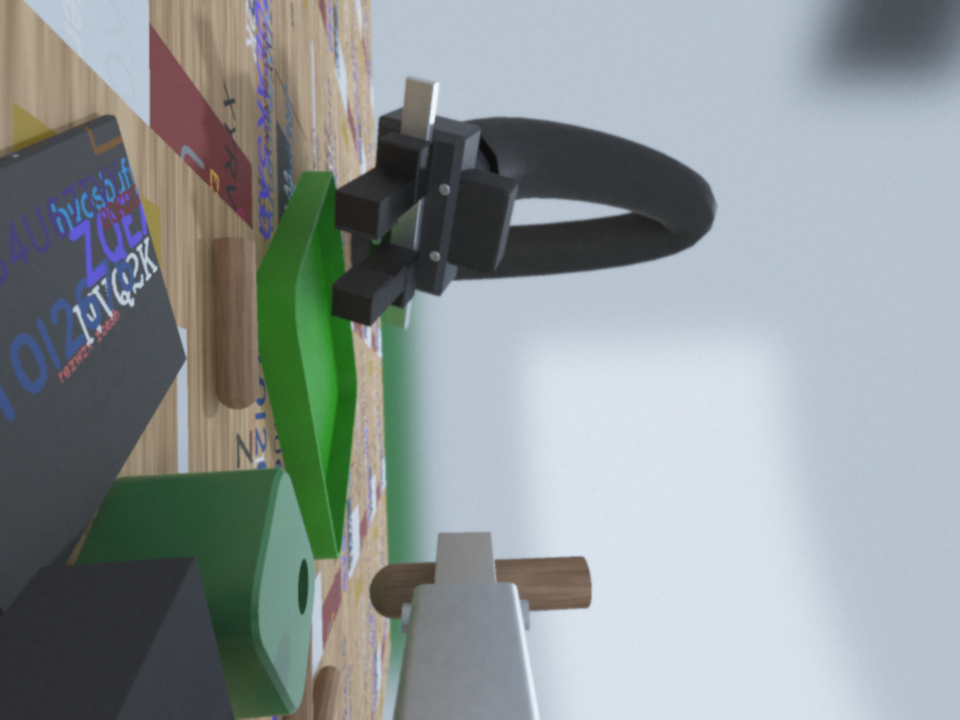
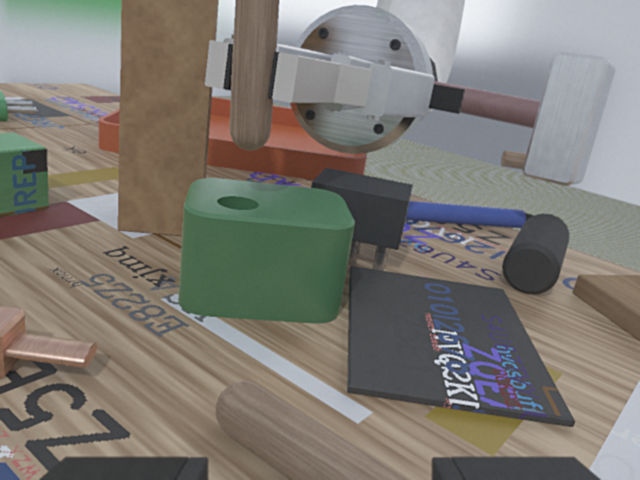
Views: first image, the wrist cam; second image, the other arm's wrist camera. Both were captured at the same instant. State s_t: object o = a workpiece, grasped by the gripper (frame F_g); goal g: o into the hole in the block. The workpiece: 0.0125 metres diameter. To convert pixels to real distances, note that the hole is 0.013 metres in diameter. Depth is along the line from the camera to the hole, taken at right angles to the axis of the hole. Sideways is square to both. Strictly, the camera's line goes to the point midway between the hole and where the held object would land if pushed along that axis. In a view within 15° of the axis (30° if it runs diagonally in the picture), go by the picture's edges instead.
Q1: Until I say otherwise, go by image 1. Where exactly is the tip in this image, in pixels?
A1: (369, 591)
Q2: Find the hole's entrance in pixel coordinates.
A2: (303, 586)
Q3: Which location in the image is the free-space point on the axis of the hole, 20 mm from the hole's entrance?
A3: (386, 580)
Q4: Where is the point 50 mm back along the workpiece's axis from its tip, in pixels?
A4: (571, 582)
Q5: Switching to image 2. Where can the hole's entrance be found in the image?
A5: (238, 202)
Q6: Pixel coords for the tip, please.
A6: (249, 149)
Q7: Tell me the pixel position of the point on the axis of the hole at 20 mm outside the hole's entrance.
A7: (244, 139)
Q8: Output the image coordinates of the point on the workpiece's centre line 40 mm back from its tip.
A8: (257, 9)
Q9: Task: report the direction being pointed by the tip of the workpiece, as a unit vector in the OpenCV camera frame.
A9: [-0.10, 0.93, 0.36]
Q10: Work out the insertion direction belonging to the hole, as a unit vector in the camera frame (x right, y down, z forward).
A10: [-0.14, 0.92, 0.36]
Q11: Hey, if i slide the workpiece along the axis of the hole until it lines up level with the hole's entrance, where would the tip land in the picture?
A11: (244, 199)
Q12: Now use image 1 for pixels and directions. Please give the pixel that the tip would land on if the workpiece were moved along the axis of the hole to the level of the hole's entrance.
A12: (300, 597)
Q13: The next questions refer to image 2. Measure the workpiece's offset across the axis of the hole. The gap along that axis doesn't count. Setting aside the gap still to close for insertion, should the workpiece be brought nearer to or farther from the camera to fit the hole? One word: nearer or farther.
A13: nearer
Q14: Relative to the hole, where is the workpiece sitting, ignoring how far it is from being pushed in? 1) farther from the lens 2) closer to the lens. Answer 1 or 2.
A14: 1
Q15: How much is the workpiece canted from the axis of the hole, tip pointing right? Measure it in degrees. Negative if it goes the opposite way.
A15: 2
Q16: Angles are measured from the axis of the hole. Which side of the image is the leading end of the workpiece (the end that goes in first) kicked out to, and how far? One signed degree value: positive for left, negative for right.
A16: -2°
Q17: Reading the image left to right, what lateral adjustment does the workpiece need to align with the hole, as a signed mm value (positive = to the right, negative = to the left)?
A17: -1.8 mm
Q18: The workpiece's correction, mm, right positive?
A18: -1.8 mm
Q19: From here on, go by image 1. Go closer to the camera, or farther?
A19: Farther.
